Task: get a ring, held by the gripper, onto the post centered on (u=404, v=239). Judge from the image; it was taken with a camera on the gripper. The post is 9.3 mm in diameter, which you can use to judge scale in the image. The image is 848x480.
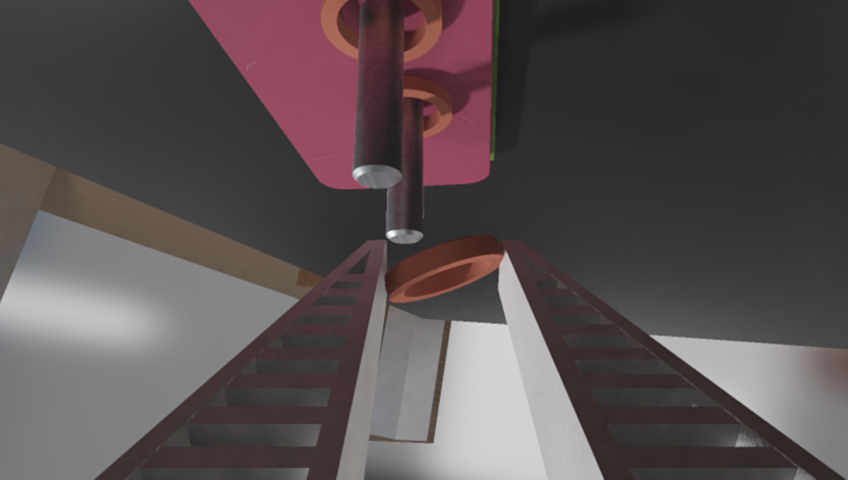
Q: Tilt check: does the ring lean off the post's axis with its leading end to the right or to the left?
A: left
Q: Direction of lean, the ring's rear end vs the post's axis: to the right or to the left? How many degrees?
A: 19° right
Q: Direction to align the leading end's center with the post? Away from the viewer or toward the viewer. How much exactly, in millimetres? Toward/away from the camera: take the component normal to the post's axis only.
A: 20.5 mm away
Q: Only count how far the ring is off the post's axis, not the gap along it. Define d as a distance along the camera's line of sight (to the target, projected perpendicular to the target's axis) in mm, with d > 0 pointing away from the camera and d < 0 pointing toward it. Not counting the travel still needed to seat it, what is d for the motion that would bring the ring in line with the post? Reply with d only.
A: 20.5
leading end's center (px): (440, 260)
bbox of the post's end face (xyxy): [389, 234, 419, 243]
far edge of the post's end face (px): (405, 243)
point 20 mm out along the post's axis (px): (403, 318)
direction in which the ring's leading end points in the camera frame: [-0.32, -0.90, 0.29]
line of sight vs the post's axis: 72°
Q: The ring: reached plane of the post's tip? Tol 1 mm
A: no
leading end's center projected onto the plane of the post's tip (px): (439, 208)
